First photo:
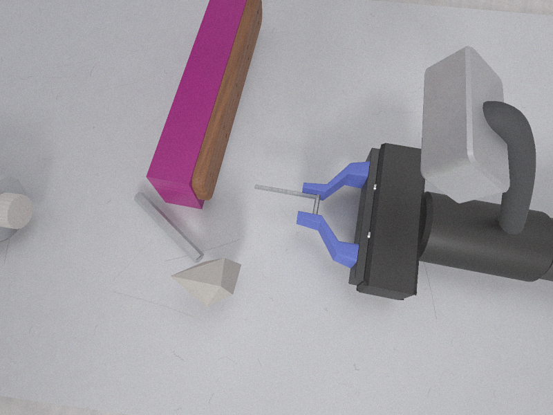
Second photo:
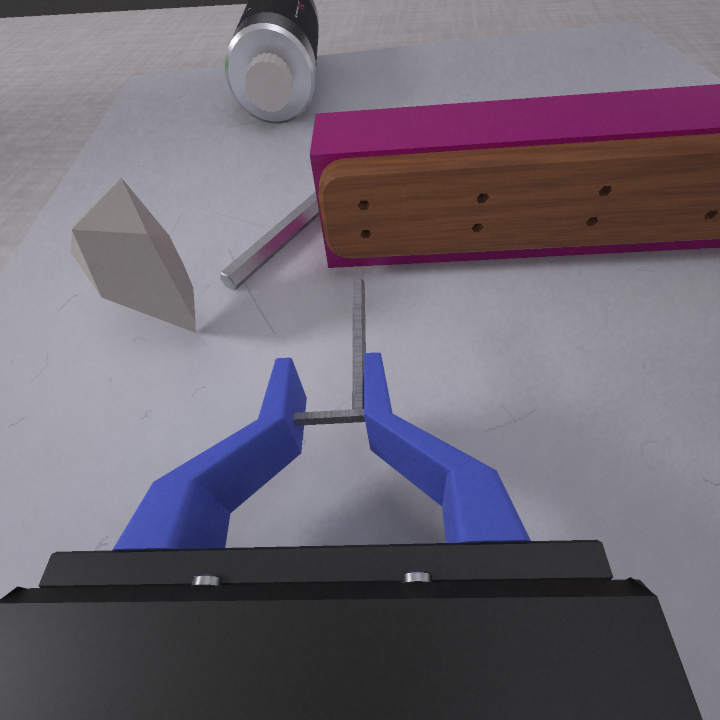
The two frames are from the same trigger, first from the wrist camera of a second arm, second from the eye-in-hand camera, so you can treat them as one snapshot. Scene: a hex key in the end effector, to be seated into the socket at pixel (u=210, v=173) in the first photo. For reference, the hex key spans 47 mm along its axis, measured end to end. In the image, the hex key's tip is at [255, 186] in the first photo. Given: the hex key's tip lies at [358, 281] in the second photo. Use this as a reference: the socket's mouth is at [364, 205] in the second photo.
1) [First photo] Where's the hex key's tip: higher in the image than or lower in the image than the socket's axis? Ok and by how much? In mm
3.3 mm lower
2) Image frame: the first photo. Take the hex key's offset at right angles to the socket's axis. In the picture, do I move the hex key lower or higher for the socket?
Move it higher in the picture.
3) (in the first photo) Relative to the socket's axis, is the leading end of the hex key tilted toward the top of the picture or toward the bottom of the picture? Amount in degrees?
0 degrees
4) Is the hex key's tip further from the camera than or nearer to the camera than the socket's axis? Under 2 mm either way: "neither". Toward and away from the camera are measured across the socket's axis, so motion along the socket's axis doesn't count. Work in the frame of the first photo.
further
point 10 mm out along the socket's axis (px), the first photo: [224, 176]
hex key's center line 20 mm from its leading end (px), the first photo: [282, 191]
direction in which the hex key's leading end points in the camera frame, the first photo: [-0.98, -0.17, 0.08]
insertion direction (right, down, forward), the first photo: [-0.98, -0.18, 0.08]
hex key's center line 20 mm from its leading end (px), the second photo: [359, 333]
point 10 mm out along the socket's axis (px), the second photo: [364, 224]
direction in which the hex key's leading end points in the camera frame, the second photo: [-0.01, -0.80, 0.60]
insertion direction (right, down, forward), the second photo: [0.00, -0.80, 0.60]
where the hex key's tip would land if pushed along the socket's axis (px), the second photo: [359, 216]
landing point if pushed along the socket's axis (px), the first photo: [211, 178]
